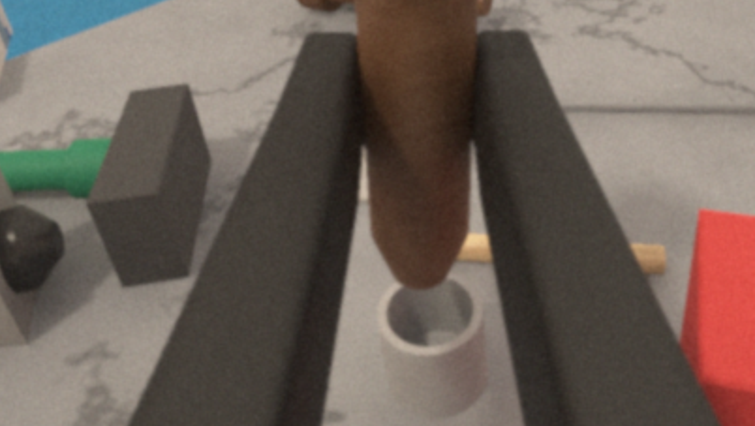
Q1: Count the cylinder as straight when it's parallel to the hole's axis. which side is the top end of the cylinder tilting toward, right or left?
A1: right

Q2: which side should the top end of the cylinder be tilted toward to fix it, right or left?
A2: left

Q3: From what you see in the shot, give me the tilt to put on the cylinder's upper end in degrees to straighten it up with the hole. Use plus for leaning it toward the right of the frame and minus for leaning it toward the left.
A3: -4.4°

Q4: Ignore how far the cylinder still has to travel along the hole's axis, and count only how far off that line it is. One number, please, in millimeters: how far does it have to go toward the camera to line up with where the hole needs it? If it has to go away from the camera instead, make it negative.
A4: -5.7 mm

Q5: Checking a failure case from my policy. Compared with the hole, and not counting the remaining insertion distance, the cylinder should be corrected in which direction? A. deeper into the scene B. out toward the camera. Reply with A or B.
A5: A

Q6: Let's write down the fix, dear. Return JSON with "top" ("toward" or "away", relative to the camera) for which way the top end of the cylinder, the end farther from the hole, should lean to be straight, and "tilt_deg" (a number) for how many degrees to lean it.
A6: {"top": "away", "tilt_deg": 2.4}

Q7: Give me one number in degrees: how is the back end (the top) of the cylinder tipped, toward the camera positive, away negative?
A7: +2.4°

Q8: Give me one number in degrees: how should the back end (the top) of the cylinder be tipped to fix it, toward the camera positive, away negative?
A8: -2.4°

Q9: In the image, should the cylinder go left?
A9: No

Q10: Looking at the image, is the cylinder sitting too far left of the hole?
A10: Yes
